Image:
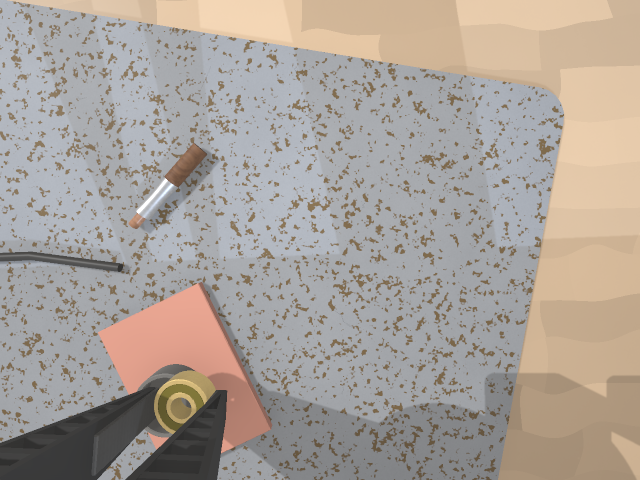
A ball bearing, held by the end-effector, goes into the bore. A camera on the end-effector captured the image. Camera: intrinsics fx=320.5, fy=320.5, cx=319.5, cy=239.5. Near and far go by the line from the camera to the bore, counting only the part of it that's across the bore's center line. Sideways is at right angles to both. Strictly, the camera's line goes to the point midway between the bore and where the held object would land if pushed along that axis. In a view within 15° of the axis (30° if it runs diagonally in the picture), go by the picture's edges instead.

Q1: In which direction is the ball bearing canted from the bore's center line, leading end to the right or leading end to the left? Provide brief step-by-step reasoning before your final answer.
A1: Leading end at x=191, y=397
10 mm back along its center line: x=178, y=411
If it were straight, that would be at x=180, y=410
The difference has a component of 1.3 px to the left
At about 2.57 px/mm, that's 1.3 / 2.57 = 0.5 mm
Its back end leans asin(0.5 / 10) = 3° that way, so its leading end points to the right
Answer: right
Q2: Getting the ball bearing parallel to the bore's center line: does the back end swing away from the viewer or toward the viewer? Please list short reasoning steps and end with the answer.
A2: Leading end at x=191, y=397
10 mm back along its center line: x=178, y=411
If it were straight, that would be at x=180, y=410
The difference has a component of 1.9 px away from the viewer
At about 2.53 px/mm, that's 1.9 / 2.53 = 0.8 mm
Its back end leans asin(0.8 / 10) = 5° that way, so its leading end points toward the viewer
Answer: toward
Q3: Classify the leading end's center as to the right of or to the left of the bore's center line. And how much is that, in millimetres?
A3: right, 5.9 mm
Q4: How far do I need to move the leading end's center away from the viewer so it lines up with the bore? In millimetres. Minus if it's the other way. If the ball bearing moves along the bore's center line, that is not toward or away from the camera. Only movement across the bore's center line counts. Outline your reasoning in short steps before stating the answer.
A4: Leading end at x=191, y=397, bore at x=165, y=406
Gap along the axis ≈ 1.2 mm
Pushed straight in, it lands at x=192, y=396
Its miss has a component of 25.1 px toward the viewer
Scale that way ≈ 2.32 px/mm
Offset = 25.1 / 2.32 = 10.8 mm
Answer: 10.8
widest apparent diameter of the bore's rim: 56 px
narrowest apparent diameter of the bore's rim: 55 px
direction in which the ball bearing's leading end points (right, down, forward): [0.10, -0.04, 0.99]
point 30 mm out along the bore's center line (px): x=120, y=454
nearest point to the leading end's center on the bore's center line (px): x=163, y=407
